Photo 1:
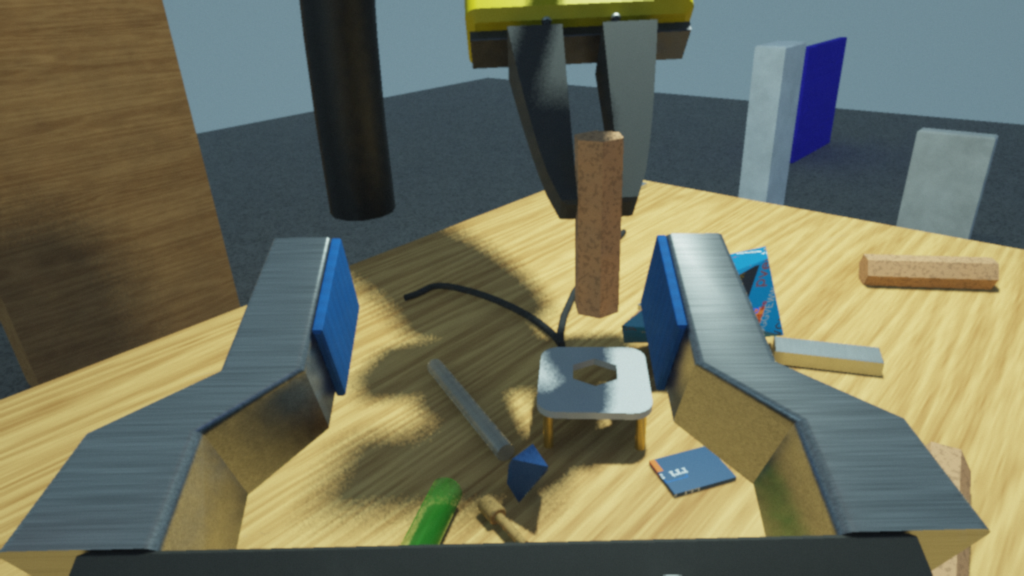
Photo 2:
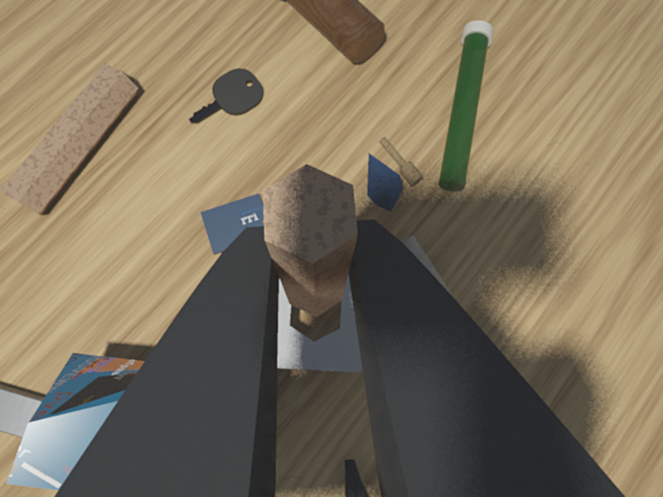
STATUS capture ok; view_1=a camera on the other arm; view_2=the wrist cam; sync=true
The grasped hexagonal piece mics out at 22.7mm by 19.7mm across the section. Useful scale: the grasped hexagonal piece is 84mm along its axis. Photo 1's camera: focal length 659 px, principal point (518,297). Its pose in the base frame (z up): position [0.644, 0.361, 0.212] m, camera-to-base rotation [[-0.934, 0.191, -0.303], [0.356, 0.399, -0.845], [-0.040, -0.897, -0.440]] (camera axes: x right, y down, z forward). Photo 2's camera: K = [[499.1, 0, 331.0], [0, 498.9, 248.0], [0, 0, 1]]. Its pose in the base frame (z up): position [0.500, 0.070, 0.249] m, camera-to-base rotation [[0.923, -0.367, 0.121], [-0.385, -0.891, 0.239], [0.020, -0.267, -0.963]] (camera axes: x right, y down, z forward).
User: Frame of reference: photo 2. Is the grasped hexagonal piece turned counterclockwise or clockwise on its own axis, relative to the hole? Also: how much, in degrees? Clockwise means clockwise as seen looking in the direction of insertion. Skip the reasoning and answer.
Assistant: 7° counterclockwise
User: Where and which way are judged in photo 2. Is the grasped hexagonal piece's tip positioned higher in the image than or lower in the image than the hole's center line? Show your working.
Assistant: Tip at (314,287), hole at (315,312)
Gap along the axis ≈ 39.4 mm
Pushed straight in, it lands at (315,303)
Its miss has a component of 8.3 px up in the image
Scale that way ≈ 2.21 px/mm
Offset = 8.3 / 2.21 = 3.8 mm
Answer: higher
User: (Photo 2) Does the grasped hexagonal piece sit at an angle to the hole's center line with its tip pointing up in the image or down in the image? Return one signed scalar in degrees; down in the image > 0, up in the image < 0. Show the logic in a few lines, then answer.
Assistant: Tip at (314,287)
50 mm back along its center line: (312,252)
If it were straight, that would be at (312,252)
The difference has a component of 0.0 px down in the image
At about 3.45 px/mm, that's 0.0 / 3.45 = 0.0 mm
Its tail end leans asin(0.0 / 50) = 0° that way
Answer: 0
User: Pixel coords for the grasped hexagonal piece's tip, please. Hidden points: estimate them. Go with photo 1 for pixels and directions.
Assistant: (596,307)
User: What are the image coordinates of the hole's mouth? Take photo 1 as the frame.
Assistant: (594,371)
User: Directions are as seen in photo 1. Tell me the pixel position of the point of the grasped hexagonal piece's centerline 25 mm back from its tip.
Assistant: (597,260)
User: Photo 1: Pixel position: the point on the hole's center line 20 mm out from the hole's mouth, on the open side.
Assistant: (595,338)
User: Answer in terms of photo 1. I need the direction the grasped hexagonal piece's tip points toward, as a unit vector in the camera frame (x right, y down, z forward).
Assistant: [0.04, 0.90, 0.44]
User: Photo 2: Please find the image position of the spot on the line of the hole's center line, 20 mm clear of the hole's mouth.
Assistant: (315,305)
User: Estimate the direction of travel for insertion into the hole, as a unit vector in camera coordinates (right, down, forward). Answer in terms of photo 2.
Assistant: [-0.02, 0.27, 0.96]
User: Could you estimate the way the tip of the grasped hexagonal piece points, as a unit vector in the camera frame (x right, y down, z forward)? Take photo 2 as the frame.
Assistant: [-0.02, 0.27, 0.96]
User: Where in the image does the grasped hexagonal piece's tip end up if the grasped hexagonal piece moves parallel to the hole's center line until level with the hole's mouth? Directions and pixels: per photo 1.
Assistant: (595,375)
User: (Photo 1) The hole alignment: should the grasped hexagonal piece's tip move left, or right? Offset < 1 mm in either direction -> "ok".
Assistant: ok
